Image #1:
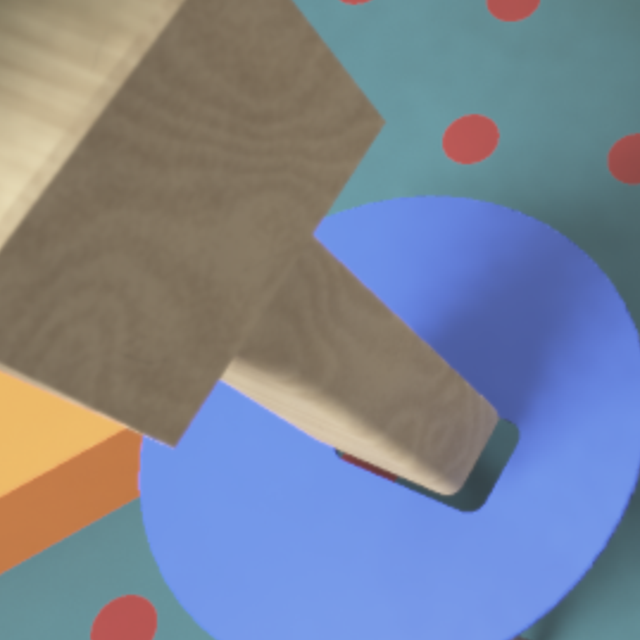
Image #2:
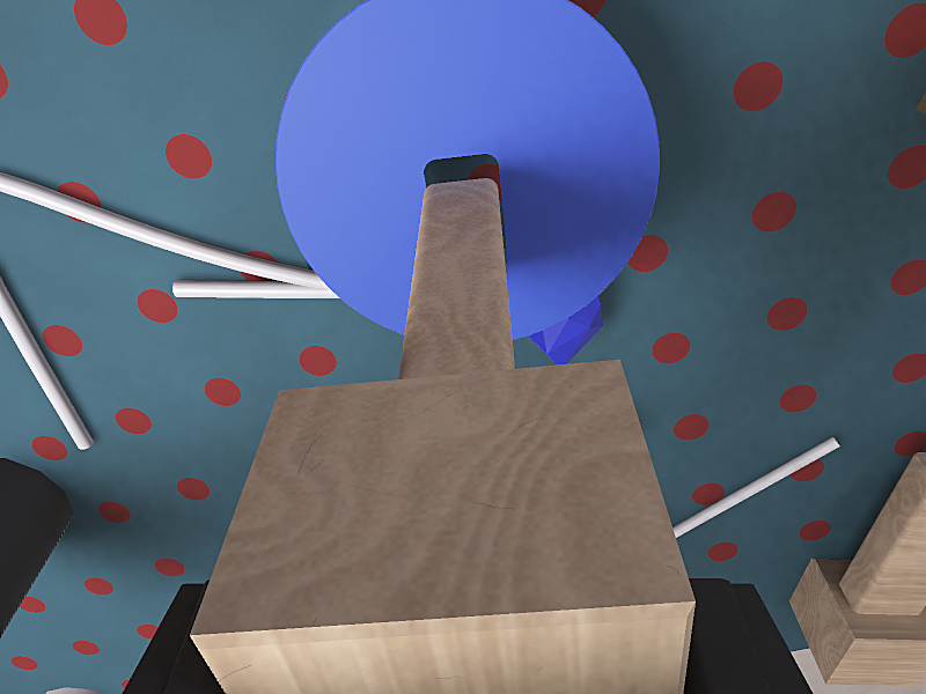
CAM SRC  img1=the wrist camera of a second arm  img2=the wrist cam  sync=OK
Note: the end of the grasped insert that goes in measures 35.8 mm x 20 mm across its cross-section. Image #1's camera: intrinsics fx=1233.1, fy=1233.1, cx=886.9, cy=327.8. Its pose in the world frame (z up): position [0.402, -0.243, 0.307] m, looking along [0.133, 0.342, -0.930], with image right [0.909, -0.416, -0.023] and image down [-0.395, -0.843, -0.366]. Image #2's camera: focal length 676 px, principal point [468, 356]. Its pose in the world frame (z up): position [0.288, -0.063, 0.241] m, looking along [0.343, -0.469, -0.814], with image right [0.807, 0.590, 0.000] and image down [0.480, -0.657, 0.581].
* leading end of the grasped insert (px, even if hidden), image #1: [405, 423]
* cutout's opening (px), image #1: [427, 440]
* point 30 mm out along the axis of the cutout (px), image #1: [369, 397]
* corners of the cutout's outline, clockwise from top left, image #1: [379, 366], [526, 427], [477, 518], [326, 453]
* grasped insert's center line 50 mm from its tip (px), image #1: [290, 336]
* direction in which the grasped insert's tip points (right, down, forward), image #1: [0.02, 0.37, 0.93]
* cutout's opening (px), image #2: [467, 217]
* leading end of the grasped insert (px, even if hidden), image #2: [467, 240]
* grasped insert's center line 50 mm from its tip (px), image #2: [466, 340]
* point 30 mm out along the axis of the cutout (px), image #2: [467, 265]
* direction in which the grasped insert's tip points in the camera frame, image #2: [0.00, -0.58, 0.81]
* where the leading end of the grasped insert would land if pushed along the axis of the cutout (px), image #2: [467, 220]
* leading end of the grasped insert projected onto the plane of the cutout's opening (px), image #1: [430, 442]
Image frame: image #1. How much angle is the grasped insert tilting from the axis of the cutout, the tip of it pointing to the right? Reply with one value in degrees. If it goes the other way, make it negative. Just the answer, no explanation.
0.0
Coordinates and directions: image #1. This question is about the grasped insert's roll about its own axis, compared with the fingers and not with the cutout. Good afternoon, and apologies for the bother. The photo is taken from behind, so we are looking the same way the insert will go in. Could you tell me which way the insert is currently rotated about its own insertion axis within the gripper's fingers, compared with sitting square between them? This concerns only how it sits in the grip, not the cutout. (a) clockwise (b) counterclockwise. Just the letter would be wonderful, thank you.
b
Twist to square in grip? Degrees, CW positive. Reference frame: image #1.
+6.5°
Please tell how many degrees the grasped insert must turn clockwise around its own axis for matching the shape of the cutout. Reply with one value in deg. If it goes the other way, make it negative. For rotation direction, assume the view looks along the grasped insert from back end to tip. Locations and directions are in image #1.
0.0
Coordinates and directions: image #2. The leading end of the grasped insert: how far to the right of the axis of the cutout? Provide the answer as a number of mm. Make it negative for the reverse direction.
0.0
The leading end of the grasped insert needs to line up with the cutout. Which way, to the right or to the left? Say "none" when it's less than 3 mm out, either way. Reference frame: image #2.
none
